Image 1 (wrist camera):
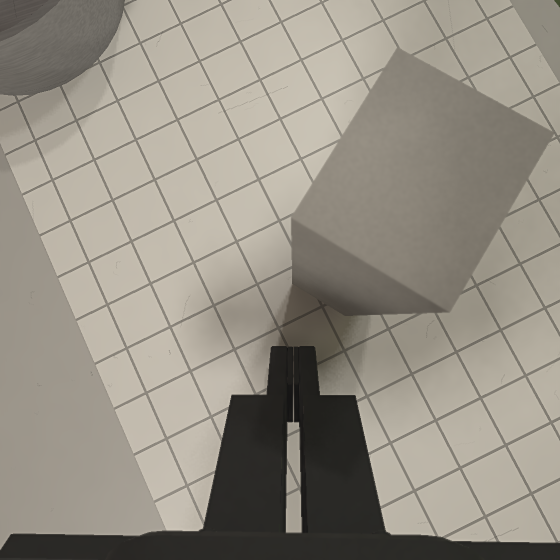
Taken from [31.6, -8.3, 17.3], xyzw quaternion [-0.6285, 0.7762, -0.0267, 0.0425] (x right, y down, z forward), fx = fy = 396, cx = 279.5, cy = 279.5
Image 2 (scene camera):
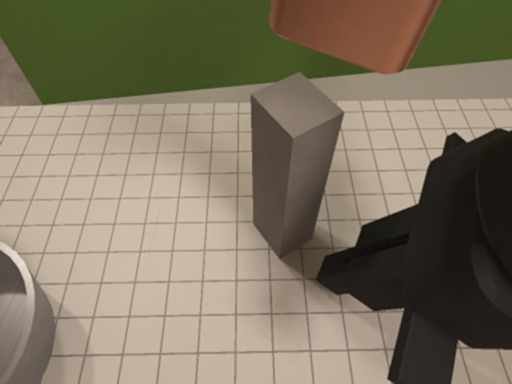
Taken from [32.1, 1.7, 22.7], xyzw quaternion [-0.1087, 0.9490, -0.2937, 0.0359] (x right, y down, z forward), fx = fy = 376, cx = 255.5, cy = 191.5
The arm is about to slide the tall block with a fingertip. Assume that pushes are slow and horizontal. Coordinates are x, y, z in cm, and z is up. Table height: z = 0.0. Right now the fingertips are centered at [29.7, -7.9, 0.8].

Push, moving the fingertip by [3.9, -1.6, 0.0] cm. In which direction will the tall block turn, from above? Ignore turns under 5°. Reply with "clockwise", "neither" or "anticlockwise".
clockwise
